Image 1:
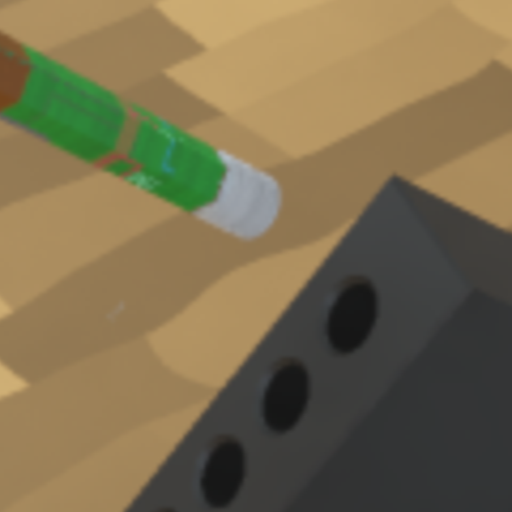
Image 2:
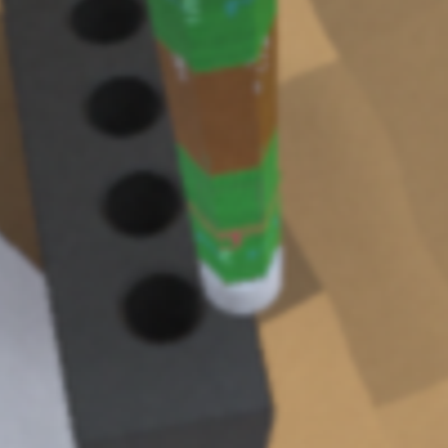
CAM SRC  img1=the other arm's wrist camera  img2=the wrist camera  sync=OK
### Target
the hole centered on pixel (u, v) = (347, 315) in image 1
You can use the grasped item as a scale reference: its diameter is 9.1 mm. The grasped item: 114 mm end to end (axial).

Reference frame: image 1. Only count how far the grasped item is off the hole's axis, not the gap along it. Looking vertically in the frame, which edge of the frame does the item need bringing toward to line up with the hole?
The bottom edge
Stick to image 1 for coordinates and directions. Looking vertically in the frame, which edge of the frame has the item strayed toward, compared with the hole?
The top edge
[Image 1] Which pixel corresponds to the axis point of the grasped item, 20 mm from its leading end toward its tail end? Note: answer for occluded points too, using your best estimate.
[157, 156]
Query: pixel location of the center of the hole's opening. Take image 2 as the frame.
[162, 304]
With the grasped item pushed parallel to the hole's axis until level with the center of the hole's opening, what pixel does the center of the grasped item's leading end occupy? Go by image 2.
[236, 329]
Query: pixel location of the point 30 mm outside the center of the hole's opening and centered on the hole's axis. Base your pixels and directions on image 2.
[159, 205]
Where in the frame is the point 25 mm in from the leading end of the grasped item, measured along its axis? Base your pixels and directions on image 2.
[235, 209]
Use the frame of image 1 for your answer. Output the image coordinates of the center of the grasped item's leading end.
[259, 209]
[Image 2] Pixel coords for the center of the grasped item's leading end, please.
[242, 280]
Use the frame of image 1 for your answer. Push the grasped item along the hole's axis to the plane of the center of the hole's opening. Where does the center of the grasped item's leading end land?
[346, 248]
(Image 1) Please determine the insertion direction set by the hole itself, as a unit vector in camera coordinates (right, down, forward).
[0.73, 0.24, 0.64]
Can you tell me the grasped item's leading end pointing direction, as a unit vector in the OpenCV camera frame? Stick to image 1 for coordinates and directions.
[0.65, 0.24, 0.73]
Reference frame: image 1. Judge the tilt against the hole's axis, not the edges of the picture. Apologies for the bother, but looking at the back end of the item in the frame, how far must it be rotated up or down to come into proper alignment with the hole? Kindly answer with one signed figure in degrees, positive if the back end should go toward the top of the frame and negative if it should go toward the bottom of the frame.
-2°
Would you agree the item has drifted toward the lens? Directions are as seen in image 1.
No
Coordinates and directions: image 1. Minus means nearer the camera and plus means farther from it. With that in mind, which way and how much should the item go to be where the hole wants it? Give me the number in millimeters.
-5.9 mm
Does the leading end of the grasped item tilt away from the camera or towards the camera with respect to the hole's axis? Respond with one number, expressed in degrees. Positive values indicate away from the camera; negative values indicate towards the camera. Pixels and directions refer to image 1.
7
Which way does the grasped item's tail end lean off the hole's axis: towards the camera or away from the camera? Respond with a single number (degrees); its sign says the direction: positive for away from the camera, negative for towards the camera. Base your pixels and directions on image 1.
-7
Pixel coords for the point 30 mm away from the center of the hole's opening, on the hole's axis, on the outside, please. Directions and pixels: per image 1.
[184, 248]
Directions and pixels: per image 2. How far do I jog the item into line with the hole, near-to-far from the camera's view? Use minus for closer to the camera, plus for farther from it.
+3.4 mm
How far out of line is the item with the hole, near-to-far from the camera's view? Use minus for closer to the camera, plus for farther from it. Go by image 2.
-3.4 mm
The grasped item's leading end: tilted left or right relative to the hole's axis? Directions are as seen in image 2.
right
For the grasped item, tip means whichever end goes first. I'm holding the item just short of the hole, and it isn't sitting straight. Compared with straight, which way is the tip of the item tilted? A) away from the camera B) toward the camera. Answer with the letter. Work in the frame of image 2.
A
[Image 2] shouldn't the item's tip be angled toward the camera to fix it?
yes
